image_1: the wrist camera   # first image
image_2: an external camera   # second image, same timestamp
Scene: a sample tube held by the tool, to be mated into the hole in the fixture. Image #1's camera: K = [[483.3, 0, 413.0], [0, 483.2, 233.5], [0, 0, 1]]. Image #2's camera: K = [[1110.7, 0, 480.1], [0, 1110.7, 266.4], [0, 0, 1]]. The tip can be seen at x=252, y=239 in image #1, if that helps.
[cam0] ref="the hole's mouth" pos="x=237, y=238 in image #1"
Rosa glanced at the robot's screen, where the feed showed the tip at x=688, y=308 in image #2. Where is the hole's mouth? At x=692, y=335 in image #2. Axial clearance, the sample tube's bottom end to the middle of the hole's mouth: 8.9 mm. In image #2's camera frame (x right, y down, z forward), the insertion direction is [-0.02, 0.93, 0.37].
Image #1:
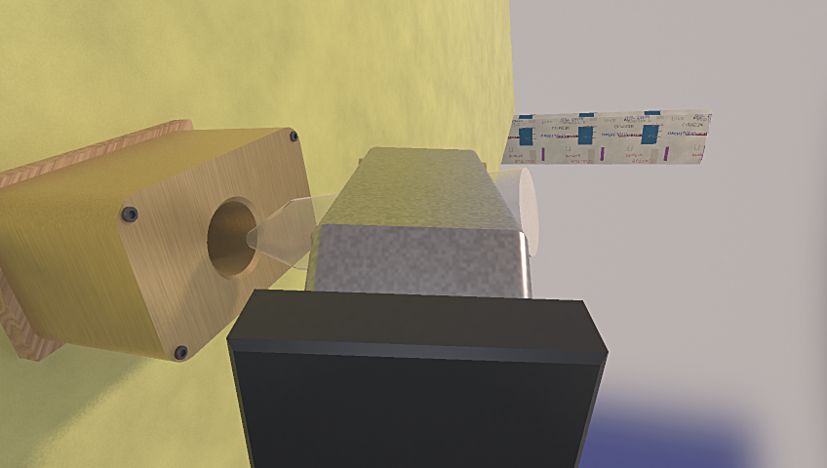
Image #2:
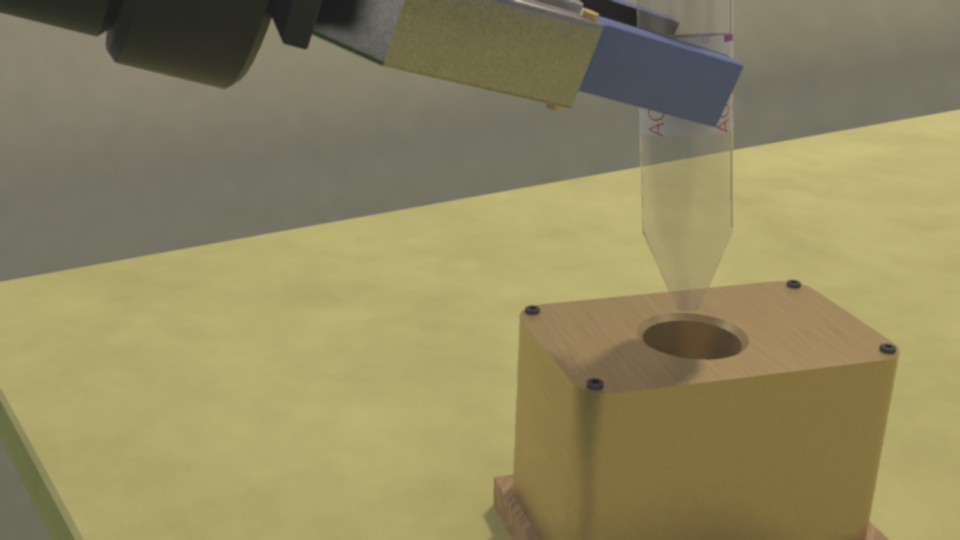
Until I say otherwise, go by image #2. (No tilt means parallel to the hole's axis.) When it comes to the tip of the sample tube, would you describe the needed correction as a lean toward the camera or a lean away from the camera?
Away
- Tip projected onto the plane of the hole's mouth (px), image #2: x=685, y=334
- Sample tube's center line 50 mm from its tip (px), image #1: x=357, y=229
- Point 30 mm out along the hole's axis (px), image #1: x=300, y=242
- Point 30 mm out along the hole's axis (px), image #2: x=701, y=246
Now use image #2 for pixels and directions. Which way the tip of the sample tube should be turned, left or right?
It should be turned to the left.
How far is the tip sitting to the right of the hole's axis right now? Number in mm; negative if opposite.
-2.2
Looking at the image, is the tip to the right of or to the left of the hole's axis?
Left
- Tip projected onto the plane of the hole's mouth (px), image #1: x=234, y=238
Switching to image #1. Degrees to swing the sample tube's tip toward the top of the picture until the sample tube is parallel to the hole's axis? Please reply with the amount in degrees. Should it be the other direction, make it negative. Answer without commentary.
7
